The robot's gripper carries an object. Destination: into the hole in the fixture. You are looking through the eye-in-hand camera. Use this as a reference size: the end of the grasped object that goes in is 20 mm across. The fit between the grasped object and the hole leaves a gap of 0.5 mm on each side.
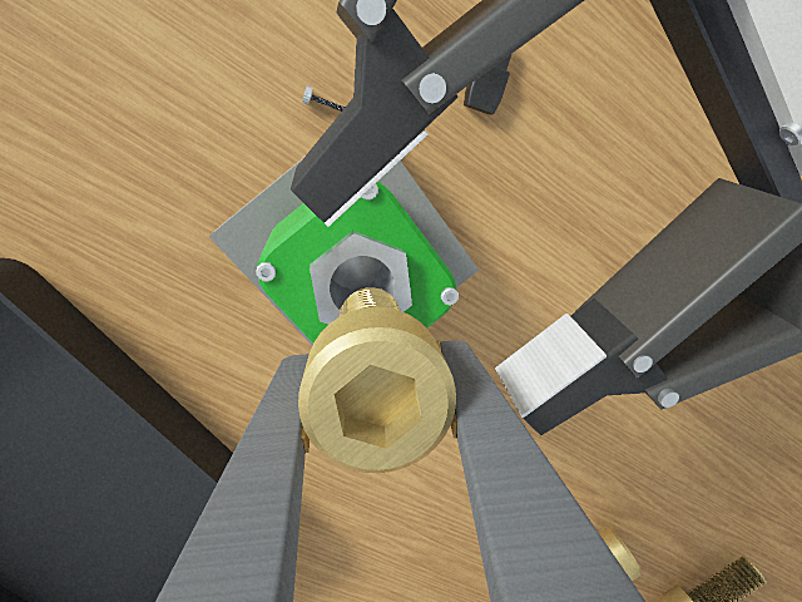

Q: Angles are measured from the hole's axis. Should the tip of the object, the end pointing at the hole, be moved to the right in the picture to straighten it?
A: No
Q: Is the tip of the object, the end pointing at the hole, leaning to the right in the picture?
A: Yes
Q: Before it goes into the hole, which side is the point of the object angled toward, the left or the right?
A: It's angled toward the right.
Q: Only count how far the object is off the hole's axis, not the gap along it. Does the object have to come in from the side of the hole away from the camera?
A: Yes
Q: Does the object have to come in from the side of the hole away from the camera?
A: Yes
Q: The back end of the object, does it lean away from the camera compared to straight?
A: No
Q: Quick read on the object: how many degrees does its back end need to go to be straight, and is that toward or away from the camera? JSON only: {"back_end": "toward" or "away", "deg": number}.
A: {"back_end": "away", "deg": 6}
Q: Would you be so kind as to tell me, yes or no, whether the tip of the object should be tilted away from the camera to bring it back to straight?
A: No
